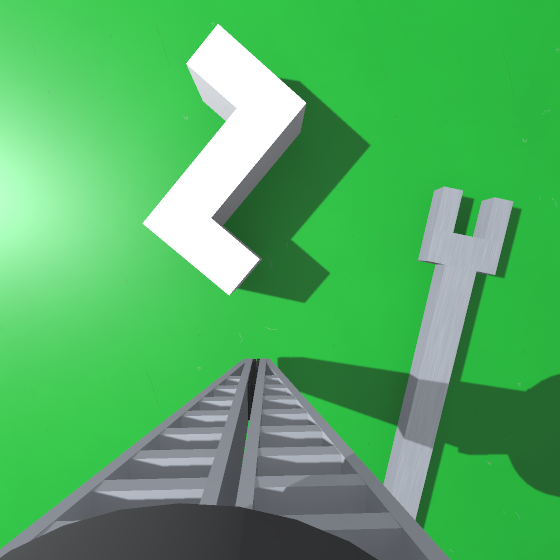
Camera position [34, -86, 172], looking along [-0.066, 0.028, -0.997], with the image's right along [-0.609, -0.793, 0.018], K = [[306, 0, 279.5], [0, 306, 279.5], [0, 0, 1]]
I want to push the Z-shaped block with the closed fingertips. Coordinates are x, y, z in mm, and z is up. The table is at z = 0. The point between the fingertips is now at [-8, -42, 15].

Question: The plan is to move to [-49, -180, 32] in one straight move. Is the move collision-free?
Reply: Yes

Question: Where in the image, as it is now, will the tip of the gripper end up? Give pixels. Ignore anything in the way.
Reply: [544, 275]

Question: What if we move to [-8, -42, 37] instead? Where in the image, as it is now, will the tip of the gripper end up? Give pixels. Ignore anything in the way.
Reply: [254, 390]
